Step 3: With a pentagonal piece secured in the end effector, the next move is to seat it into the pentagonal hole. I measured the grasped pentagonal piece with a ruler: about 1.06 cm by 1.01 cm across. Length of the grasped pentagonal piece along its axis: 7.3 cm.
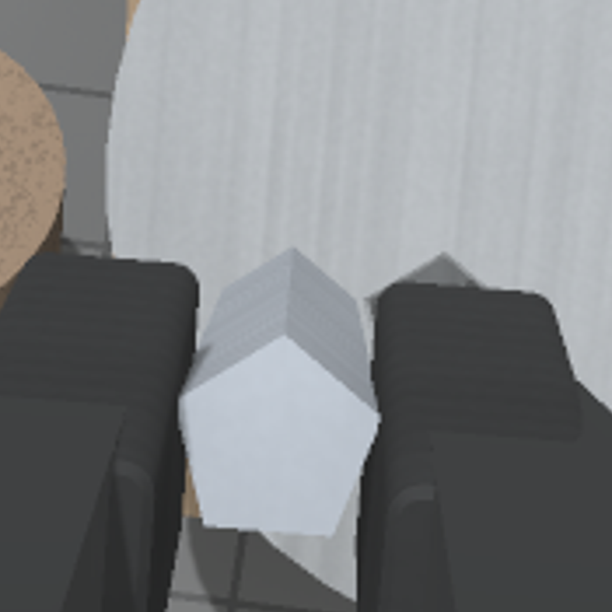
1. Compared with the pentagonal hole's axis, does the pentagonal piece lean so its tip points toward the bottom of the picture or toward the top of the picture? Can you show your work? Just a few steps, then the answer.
Tip at [287, 316]
50 mm back along its center line: [280, 389]
If it were straight, that would be at [270, 530]
The difference has a component of 136.6 px toward the top of the picture
At about 15.91 px/mm, that's 136.6 / 15.91 = 8.6 mm
Its tail end leans asin(8.6 / 50) = 10° that way, so its tip points toward the bottom of the picture
Answer: down
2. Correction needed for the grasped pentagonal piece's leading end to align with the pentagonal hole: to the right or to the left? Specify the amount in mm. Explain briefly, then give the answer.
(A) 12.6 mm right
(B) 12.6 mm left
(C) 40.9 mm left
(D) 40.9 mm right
Tip at [287, 316], pentagonal hole at [437, 330]
Gap along the axis ≈ 19.8 mm
Pushed straight in, it lands at [292, 257]
Its miss has a component of 145.4 px to the left
Scale that way ≈ 11.52 px/mm
Offset = 145.4 / 11.52 = 12.6 mm
Answer: A
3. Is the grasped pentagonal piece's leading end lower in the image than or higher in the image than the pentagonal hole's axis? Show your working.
Tip at [287, 316], pentagonal hole at [437, 330]
Gap along the axis ≈ 19.8 mm
Pushed straight in, it lands at [292, 257]
Its miss has a component of 72.8 px toward the top of the picture
Scale that way ≈ 11.16 px/mm
Offset = 72.8 / 11.16 = 6.5 mm
Answer: higher
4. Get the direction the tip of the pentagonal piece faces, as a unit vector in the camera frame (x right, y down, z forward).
[-0.01, -0.04, 1.00]
